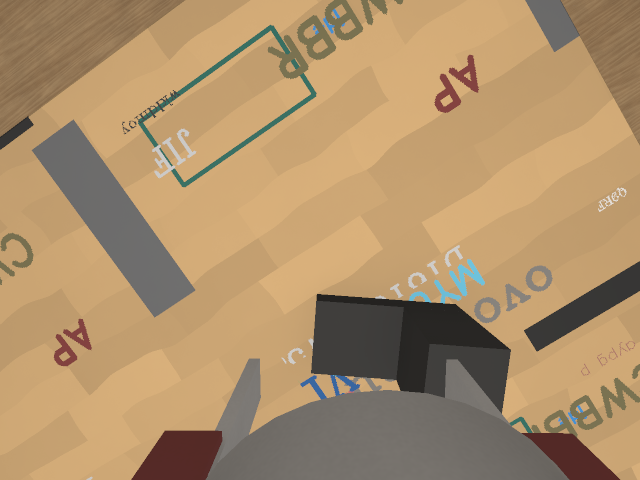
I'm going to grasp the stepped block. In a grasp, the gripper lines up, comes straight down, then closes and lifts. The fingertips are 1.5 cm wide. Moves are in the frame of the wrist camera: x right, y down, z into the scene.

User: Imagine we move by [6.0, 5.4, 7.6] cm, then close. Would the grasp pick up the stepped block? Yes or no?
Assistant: No
